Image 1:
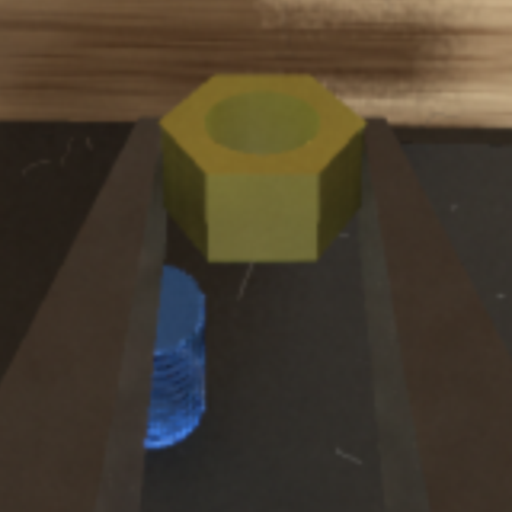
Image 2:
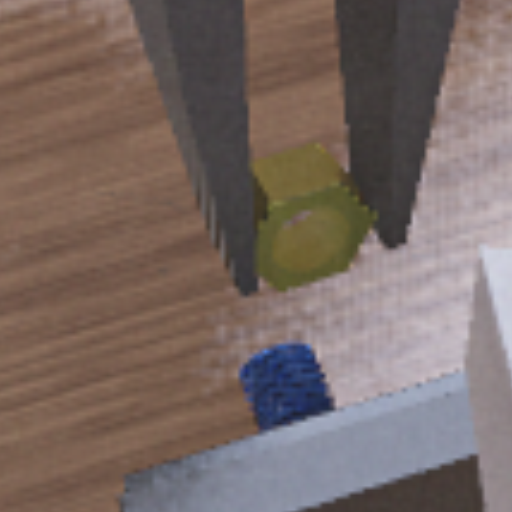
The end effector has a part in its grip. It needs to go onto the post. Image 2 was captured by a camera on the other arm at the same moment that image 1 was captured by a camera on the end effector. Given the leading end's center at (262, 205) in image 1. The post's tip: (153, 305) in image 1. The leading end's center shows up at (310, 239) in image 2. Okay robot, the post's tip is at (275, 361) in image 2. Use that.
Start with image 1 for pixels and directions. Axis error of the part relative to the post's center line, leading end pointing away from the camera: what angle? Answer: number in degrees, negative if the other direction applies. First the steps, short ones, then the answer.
If it were straight, the part would be seen about 38° from end-on
It's seen about 55° from end-on
Its back end leans 55 - 38 = 17° further from the camera, so its leading end points nearer to the camera
Answer: -17
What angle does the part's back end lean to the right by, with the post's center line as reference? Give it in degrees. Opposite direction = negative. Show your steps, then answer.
Leading end at (262, 205)
10 mm back along its center line: (262, 123)
If it were straight, that would be at (264, 142)
The difference has a component of 1.1 px to the left
At about 9.46 px/mm, that's 1.1 / 9.46 = 0.1 mm
Its back end leans asin(0.1 / 10) = 1° that way, so its leading end points to the right
Answer: -1
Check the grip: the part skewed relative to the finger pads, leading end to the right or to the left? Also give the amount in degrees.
0°
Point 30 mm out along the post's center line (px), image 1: (147, 125)
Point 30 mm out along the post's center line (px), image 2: (208, 194)
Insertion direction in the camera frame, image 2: [0.32, 0.83, -0.46]
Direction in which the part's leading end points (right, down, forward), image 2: [0.32, 0.65, -0.69]
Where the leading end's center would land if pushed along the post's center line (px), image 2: (352, 338)
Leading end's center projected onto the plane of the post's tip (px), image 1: (258, 305)
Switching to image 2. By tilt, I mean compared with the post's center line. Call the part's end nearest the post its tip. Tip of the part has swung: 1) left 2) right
2
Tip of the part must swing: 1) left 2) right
1
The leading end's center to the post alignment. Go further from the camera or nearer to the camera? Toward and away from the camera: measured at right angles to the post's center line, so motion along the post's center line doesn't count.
Nearer
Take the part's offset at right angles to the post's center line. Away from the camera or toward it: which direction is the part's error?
Away from the camera.
